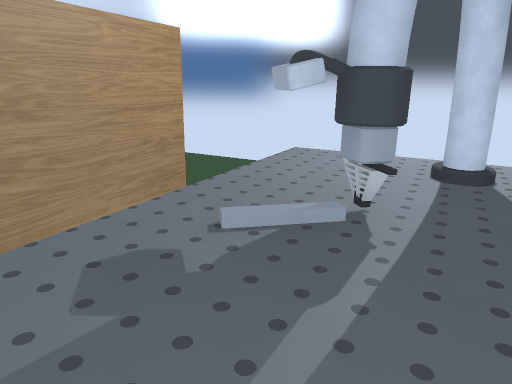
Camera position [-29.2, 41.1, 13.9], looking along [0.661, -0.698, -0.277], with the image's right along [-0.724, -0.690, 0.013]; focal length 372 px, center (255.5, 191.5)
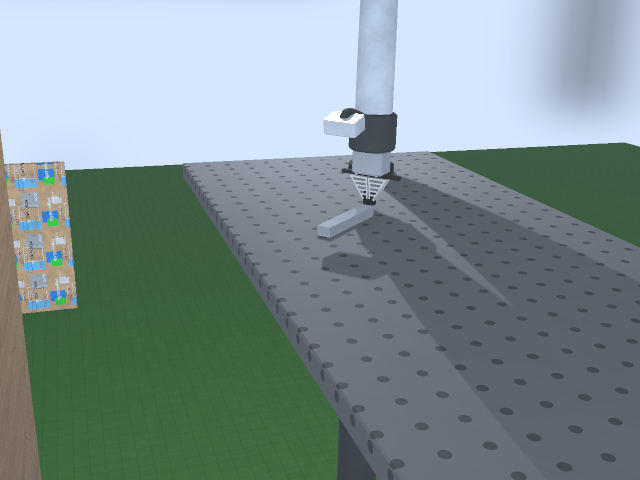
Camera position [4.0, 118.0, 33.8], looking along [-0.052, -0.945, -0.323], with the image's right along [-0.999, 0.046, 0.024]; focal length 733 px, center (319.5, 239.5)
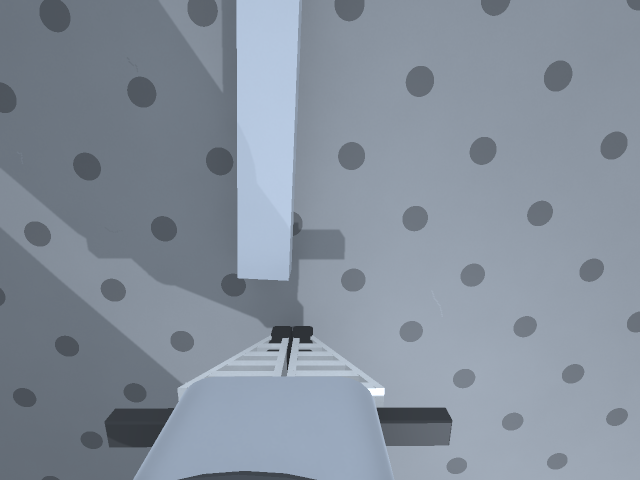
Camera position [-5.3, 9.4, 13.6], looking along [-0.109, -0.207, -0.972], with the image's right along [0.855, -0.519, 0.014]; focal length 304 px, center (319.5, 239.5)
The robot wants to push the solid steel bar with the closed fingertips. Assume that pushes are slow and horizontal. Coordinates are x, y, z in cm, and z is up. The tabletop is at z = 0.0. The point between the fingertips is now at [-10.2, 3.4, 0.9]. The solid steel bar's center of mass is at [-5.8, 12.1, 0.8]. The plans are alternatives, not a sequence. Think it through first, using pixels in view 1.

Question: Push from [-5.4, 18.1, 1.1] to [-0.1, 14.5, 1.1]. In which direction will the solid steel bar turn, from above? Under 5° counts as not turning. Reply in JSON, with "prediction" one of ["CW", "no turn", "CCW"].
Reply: Center of mass: [283, 214]
Path: [239, 225] to [230, 204]
Looking along the push, its line passes 5.2 cm left of the center of mass.
Pushing on the left turns it clockwise.
Answer: {"prediction": "CW"}

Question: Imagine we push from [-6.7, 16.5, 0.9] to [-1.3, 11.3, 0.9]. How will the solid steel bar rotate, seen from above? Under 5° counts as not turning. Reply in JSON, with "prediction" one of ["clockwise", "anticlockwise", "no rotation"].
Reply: Center of mass: [283, 214]
Path: [261, 226] to [257, 202]
Looking along the push, its line passes 2.6 cm left of the center of mass.
Pushing on the left turns it clockwise.
Answer: {"prediction": "clockwise"}

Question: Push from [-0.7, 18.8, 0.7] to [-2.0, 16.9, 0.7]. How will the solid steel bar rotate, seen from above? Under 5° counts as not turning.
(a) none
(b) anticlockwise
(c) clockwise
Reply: Center of mass: [283, 214]
Path: [202, 218] to [225, 217]
Looking along the push, its line passes 0.3 cm left of the center of mass.
That leaves almost no lever to turn it.
Answer: a

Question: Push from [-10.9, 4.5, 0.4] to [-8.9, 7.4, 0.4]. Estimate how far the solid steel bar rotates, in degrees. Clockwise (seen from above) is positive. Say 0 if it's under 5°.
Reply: Center of mass: [283, 214]
Path: [362, 212] to [332, 214]
The line of the push goes through the center of mass.
That leaves almost no lever to turn it.
Answer: 0

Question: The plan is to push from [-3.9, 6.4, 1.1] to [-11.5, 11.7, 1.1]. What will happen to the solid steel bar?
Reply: Center of mass: [283, 214]
Path: [301, 197] to [332, 224]
Looking along the push, its line passes 3.6 cm left of the center of mass.
Pushing on the left turns it clockwise.
Answer: It slides, and turns clockwise by about 50° (seen from above).
